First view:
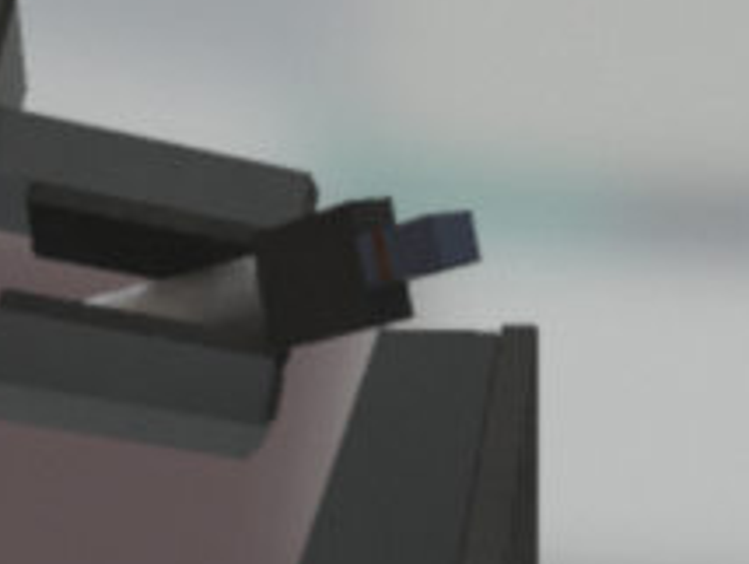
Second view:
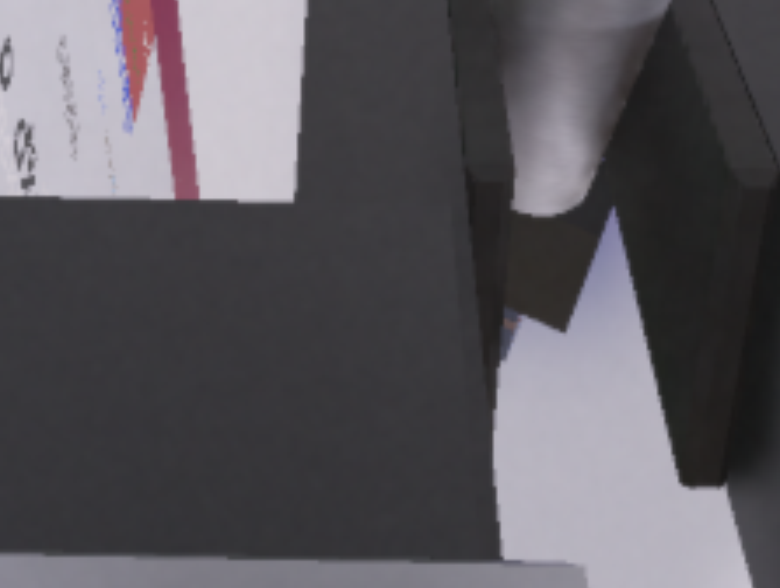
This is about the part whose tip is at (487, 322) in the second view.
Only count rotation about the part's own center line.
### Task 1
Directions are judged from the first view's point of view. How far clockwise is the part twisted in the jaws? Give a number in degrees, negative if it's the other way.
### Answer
-24.5

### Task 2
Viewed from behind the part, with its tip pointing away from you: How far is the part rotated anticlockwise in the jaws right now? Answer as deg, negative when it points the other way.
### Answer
-24.5
